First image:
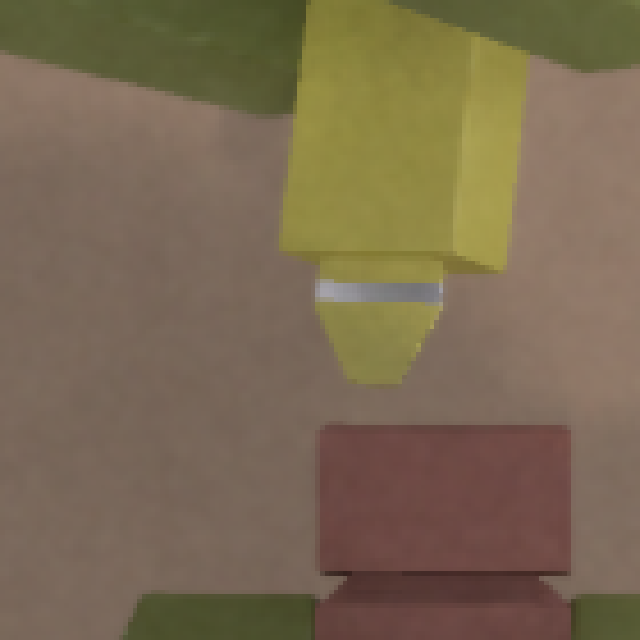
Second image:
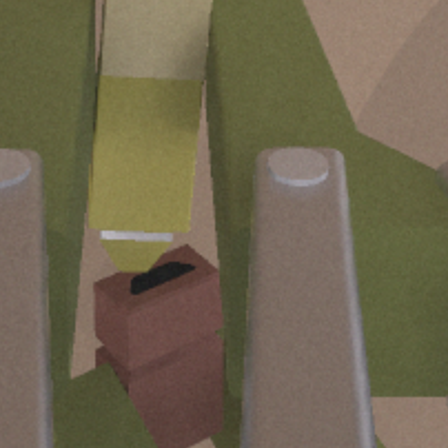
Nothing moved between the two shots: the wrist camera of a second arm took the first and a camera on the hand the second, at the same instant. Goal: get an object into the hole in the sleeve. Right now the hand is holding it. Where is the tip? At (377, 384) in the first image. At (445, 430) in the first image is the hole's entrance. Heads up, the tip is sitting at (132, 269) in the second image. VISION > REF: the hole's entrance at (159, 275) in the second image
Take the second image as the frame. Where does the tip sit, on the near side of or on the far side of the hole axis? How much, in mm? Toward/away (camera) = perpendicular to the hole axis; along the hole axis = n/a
Near side, 2 mm
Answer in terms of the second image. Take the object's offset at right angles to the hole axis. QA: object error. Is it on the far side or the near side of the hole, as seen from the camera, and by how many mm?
Near side, 2 mm
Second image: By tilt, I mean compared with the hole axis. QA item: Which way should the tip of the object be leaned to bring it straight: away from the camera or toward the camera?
The tip should be leaned 3° away from the camera.
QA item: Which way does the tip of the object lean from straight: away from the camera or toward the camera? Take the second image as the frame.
The tip leans 3° toward the camera.
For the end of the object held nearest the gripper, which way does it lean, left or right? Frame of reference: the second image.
right
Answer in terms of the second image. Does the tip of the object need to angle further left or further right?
Further right
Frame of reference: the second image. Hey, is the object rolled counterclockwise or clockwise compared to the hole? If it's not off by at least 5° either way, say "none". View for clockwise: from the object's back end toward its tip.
Clockwise
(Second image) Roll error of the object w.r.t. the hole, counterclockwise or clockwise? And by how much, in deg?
Clockwise, 31°
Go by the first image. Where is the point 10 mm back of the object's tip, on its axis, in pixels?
(398, 198)
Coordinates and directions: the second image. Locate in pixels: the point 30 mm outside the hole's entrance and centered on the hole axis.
(157, 33)
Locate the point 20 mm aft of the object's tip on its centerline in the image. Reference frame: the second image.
(147, 103)
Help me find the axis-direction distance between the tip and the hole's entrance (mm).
2 mm
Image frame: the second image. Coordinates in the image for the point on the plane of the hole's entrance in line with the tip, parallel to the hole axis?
(132, 287)
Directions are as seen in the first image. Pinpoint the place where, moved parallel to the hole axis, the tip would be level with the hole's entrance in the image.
(376, 429)
